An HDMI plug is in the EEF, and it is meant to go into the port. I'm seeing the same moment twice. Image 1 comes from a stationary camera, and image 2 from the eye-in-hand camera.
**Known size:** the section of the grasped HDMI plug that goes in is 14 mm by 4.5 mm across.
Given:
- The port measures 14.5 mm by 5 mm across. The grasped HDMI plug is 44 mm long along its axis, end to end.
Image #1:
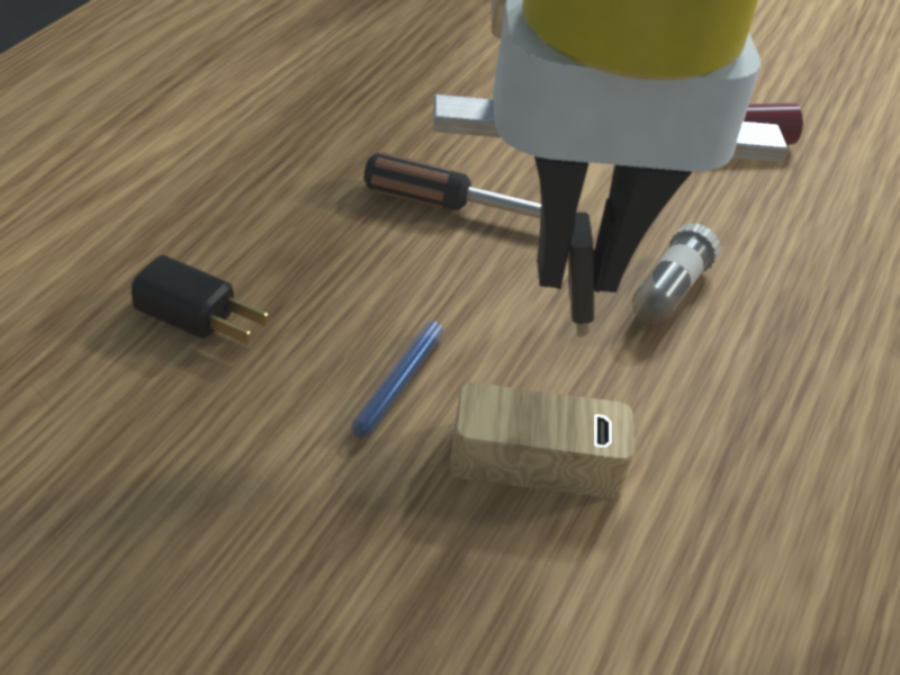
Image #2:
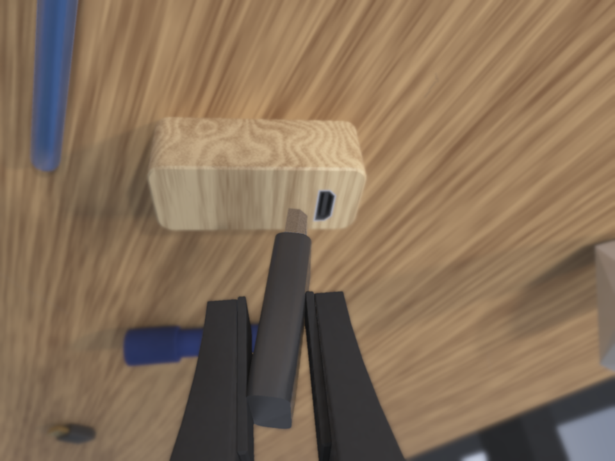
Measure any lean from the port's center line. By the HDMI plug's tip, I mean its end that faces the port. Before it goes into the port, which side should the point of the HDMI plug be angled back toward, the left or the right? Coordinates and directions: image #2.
It should be angled back toward the left.

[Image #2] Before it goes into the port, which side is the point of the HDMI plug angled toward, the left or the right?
It's angled toward the right.

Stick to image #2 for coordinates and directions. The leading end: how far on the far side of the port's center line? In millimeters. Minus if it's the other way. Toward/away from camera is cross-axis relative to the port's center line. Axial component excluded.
-27.4

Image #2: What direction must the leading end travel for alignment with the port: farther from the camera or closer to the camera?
Farther

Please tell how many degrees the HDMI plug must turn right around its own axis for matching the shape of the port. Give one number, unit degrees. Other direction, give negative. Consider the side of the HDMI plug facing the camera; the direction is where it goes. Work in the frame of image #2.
+5

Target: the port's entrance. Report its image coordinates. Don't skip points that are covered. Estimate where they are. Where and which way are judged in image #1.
(602, 431)

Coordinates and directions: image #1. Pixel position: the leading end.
(581, 324)

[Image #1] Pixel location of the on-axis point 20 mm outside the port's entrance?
(613, 393)

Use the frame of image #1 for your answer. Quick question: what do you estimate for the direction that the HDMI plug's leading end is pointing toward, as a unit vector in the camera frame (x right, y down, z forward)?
[0.09, 0.72, 0.68]

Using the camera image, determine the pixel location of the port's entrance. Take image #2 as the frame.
(324, 206)

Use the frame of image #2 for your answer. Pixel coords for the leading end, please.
(298, 226)

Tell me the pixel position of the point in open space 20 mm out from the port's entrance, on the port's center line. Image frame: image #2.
(332, 256)

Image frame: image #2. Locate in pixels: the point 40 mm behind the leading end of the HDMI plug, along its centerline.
(273, 389)

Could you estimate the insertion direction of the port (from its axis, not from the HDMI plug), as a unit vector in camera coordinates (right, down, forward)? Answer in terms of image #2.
[-0.09, -0.79, 0.61]

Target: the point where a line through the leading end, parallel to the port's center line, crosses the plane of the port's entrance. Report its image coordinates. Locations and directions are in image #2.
(290, 146)

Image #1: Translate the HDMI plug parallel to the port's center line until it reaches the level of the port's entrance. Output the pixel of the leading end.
(568, 378)

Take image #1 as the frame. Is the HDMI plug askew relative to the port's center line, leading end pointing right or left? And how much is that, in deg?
Right, 11 degrees
